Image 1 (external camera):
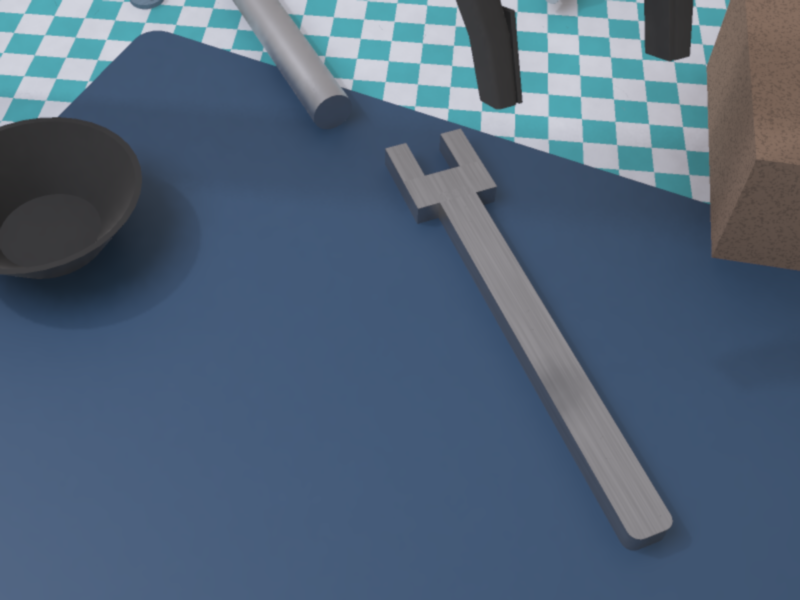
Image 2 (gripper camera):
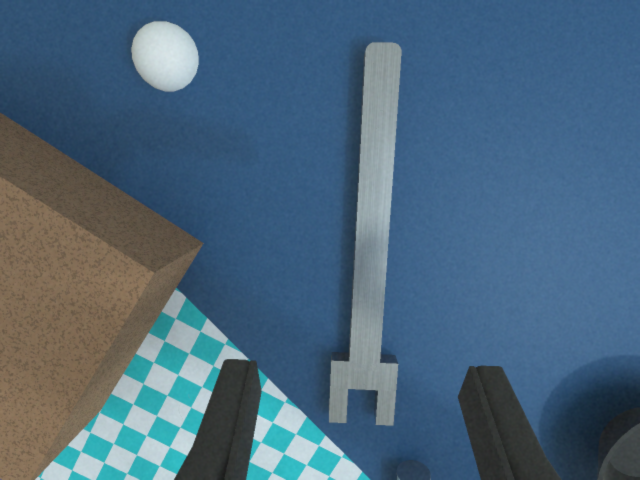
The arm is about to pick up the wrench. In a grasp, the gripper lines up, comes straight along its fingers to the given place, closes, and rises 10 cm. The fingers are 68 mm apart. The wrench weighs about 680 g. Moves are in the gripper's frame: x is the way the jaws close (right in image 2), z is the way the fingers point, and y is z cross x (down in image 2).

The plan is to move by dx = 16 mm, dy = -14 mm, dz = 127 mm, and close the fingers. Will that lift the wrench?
No.

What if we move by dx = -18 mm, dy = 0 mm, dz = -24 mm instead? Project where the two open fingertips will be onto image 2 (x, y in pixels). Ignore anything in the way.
(183, 446) and (420, 454)

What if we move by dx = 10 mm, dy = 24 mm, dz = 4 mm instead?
(293, 403) and (472, 408)

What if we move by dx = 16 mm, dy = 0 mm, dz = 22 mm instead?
(309, 326) and (488, 330)

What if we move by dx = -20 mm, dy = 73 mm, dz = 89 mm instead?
(262, 319) and (368, 322)
